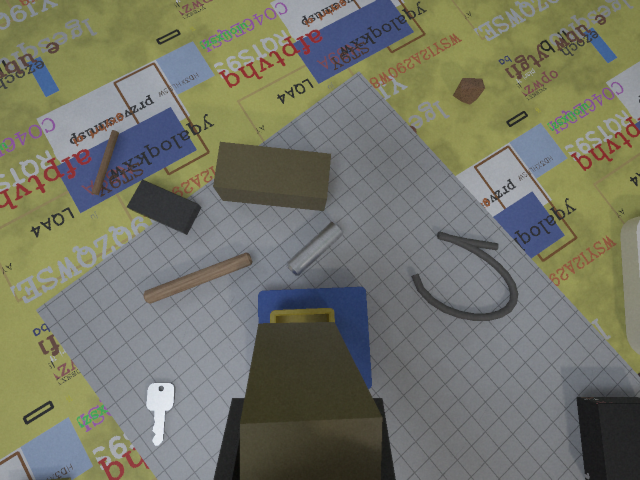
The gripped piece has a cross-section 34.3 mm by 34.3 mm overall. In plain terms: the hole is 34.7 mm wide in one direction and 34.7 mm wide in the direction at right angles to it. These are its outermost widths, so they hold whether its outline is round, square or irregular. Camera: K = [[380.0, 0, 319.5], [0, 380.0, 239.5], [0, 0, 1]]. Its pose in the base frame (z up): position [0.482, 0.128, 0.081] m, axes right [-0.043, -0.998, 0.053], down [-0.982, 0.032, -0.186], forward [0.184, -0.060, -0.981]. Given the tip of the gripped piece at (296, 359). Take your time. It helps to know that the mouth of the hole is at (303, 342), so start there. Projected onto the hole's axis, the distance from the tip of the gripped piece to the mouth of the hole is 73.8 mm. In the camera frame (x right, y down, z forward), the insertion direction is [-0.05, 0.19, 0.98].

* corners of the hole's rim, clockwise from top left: (275, 315), (328, 313), (331, 368), (277, 371)
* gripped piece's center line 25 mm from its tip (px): (299, 384)
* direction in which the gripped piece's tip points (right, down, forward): [-0.11, -0.07, 0.99]
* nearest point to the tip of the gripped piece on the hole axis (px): (305, 354)
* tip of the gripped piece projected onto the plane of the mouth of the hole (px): (297, 345)
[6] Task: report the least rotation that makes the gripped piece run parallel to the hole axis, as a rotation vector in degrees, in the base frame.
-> [-3, 15, 0]
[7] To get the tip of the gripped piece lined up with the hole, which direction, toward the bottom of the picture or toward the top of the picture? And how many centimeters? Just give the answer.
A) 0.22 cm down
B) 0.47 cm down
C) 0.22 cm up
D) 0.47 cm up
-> C
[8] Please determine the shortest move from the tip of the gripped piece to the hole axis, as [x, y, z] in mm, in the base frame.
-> [2.0, -3.9, 0.0]
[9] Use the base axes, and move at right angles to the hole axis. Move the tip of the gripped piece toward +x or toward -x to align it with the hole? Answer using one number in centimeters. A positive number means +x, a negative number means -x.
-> 0.20
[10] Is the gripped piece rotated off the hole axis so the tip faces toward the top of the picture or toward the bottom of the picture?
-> up
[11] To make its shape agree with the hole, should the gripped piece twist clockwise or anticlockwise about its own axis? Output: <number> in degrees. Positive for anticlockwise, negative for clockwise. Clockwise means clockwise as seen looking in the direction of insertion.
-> 2
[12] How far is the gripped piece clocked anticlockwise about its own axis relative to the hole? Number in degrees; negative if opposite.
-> -2
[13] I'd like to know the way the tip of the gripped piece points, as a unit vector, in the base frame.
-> [0.26, 0.04, -0.96]
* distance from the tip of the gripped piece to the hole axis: 0.44 cm
